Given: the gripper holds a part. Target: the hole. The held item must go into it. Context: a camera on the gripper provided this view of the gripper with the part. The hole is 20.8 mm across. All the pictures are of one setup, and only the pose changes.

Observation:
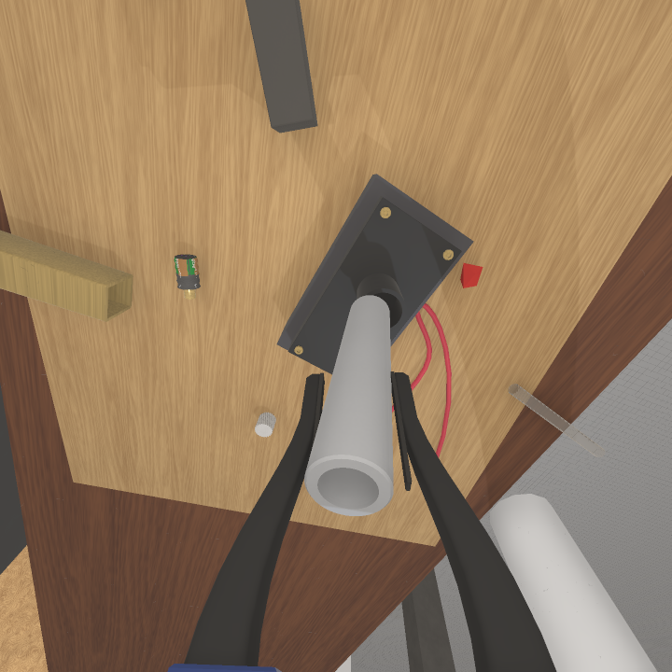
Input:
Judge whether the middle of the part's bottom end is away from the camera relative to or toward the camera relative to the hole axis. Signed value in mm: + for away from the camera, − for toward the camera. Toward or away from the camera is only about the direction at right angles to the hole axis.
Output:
-1.5
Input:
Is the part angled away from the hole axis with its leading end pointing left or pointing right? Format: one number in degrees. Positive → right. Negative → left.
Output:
5.8
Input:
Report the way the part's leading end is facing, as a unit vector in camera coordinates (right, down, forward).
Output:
[0.14, -0.45, 0.88]
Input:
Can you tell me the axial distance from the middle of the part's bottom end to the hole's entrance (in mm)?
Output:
3.3 mm

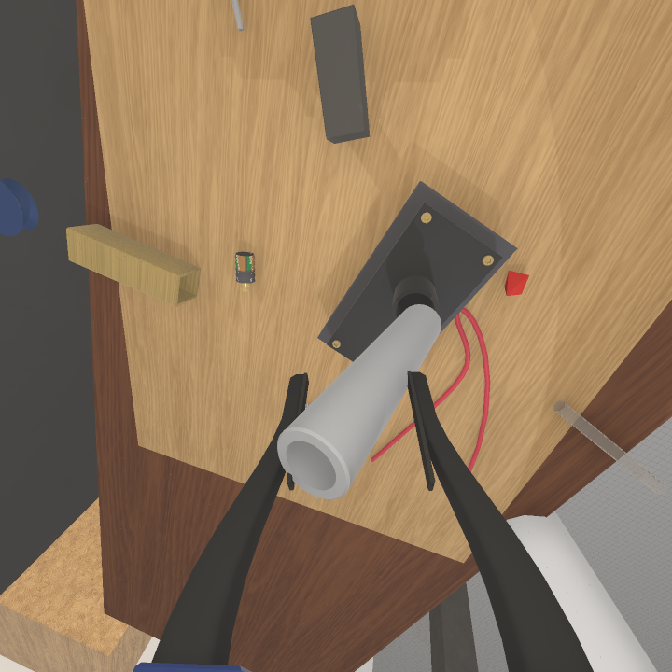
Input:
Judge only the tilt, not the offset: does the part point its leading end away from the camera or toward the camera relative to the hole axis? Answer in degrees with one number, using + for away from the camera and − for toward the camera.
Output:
4.0
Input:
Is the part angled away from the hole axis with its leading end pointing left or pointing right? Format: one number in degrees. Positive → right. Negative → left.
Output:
15.7
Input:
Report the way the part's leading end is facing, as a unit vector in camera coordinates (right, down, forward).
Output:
[0.48, -0.35, 0.81]
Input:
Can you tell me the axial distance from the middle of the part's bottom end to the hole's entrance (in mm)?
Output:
16.7 mm
